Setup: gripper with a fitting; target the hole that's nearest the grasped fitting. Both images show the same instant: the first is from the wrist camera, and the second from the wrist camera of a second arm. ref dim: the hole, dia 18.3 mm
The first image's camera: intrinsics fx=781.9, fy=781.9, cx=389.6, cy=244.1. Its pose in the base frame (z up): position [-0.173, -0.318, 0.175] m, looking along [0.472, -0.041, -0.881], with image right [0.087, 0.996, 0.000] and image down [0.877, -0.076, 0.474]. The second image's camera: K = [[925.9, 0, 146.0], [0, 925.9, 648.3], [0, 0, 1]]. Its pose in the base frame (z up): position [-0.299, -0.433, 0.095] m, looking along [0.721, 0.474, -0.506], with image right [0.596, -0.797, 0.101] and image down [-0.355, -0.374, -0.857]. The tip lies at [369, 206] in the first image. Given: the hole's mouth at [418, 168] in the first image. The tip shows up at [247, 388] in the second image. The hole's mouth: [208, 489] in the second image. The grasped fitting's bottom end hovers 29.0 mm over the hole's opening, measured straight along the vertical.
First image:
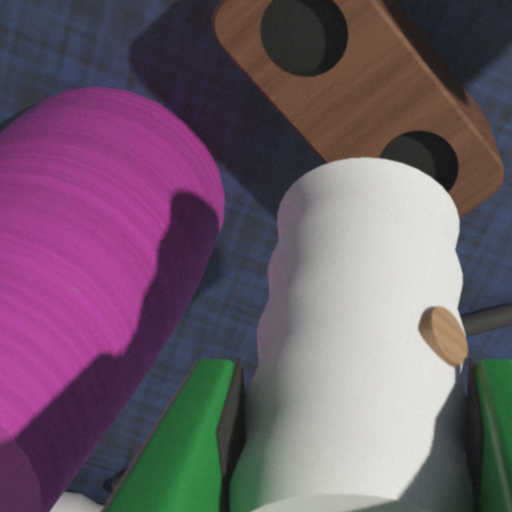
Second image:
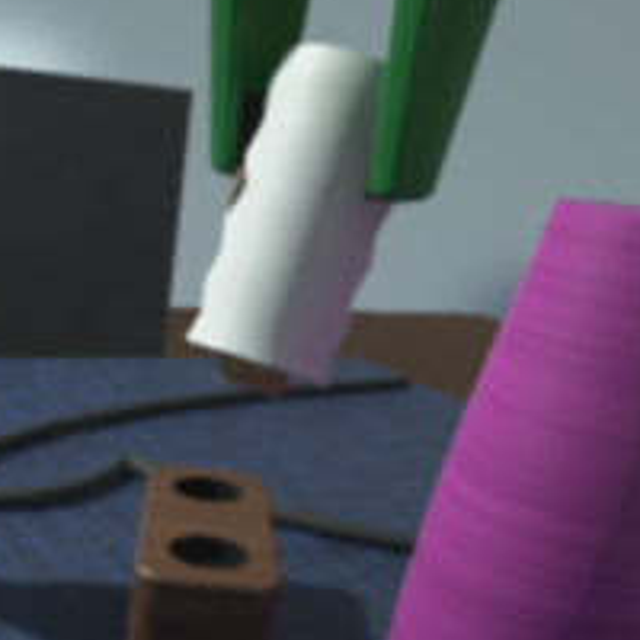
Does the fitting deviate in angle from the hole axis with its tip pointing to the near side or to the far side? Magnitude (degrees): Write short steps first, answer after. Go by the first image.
If it were straight, the fitting would be seen about 26° from end-on
It's seen about 43° from end-on
Its tail end leans 43 - 26 = 17° to the far side, so its tip points to the near side
So: near side, 17 degrees

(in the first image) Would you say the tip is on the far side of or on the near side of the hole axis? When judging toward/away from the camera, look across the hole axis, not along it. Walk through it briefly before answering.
The first image: tip at [369, 206], hole at [418, 168]
The second image: tip at [247, 388], hole at [208, 489]
Let g be the gap along the axis, d the offset away from the first image's camera, and s the offset to the right in the first image
s ≈ -10.1 mm
In the first image it looks 6.4 mm out along the axis: 0.39 g + 0.92 d + 0.07 s = 6.4
In the second image it looks 23.9 mm out along the axis: 0.94 g + 0.28 d + 0.2 s = 23.9
Solving: g = 28.9 mm, d = -4.5 mm
So: near side

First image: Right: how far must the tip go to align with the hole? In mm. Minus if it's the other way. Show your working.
Tip at [369, 206], hole at [418, 168]
Gap along the axis ≈ 29.0 mm
Pushed straight in, it lands at [372, 150]
Its miss has a component of 45.3 px left
Scale that way ≈ 4.47 px/mm
Offset = 45.3 / 4.47 = 10.1 mm
So: 10.1
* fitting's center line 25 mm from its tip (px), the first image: [363, 308]
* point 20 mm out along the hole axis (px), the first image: [421, 207]
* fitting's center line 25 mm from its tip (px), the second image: [286, 278]
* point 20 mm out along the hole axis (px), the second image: [219, 412]
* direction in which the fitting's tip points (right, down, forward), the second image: [-0.31, 0.90, 0.29]
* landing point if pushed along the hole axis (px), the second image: [229, 506]

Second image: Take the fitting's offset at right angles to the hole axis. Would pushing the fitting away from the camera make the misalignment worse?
No

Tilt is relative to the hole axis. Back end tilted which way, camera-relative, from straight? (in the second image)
Away from the camera.
